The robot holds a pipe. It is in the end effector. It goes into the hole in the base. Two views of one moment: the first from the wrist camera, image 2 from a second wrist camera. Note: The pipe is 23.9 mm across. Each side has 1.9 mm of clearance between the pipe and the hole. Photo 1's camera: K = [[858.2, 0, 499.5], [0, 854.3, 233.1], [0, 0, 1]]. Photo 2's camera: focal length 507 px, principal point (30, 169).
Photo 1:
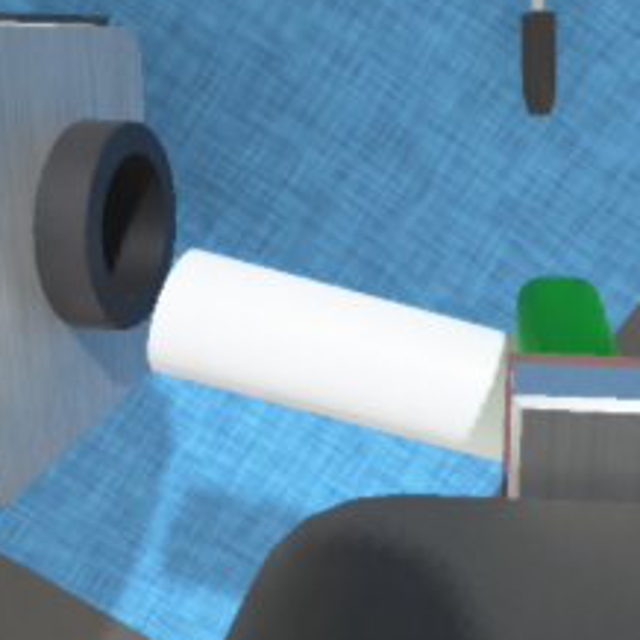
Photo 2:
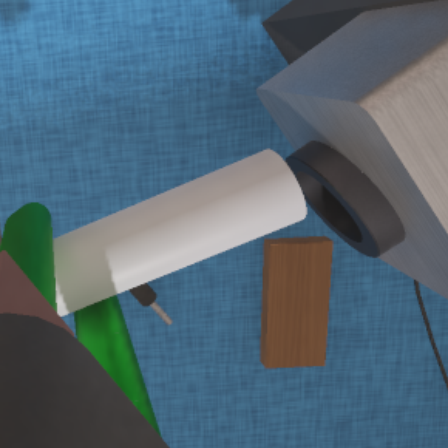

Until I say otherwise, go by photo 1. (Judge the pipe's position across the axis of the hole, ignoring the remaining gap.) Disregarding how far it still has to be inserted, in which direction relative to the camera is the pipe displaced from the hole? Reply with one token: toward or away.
away
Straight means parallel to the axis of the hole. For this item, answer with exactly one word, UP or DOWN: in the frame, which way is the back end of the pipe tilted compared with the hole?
DOWN
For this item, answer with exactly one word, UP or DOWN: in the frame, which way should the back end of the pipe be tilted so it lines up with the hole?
UP
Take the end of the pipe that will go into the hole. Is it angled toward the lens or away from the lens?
Toward the lens
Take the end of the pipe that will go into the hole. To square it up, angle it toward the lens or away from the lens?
Away from the lens
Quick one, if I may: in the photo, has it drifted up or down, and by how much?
Down, 16 mm
